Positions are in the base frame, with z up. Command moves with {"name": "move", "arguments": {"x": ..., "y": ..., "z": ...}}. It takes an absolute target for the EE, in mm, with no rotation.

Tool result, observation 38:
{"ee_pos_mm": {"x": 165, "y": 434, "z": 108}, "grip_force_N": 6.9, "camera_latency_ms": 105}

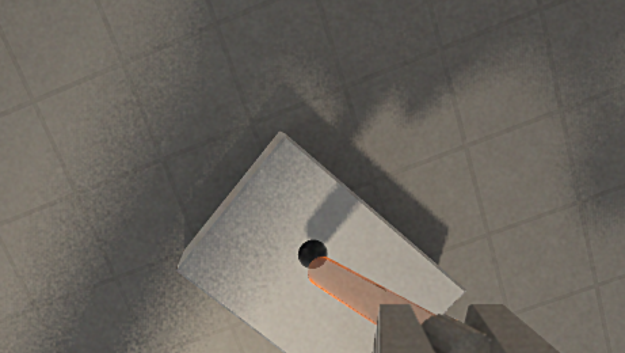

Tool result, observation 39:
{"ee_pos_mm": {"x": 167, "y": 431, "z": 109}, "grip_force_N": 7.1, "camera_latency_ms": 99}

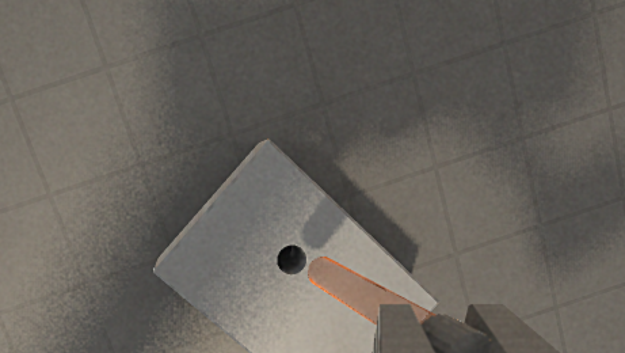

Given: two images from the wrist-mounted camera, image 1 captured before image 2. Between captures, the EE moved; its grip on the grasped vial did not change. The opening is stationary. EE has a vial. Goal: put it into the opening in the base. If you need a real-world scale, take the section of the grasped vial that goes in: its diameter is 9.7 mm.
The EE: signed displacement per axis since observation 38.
{"x": 2, "y": -3, "z": 1}
